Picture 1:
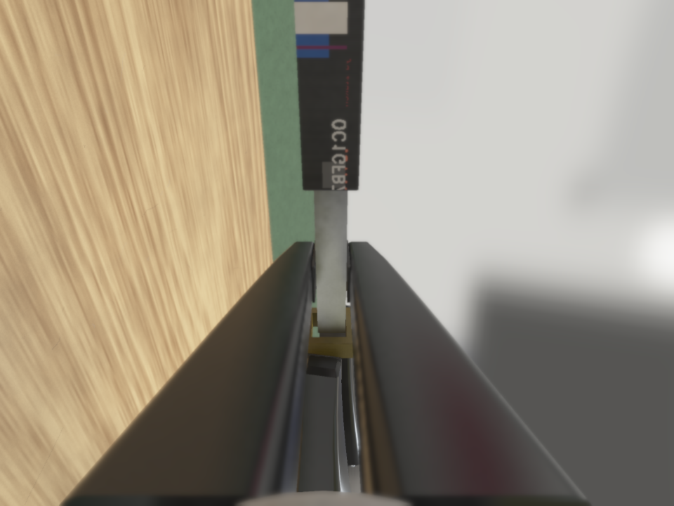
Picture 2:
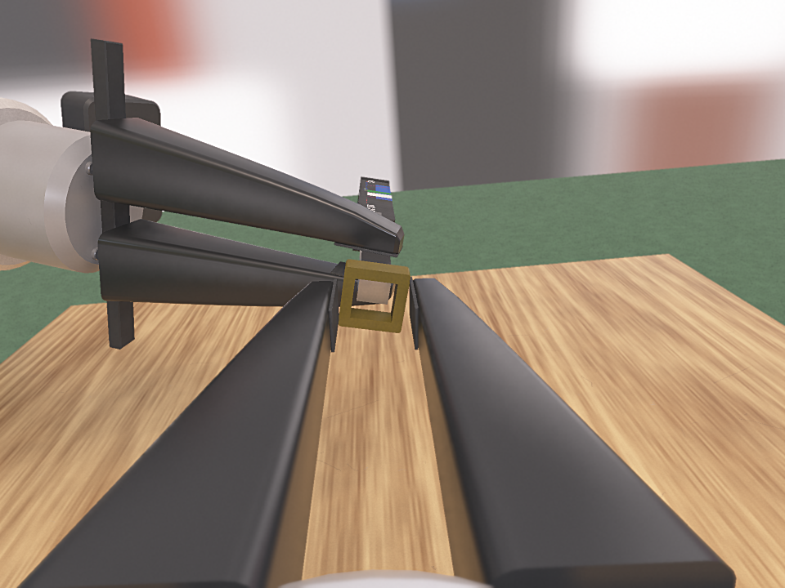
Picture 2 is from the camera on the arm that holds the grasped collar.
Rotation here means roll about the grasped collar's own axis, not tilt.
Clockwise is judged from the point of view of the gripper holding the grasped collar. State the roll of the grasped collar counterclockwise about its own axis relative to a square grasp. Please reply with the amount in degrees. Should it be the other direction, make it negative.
-10
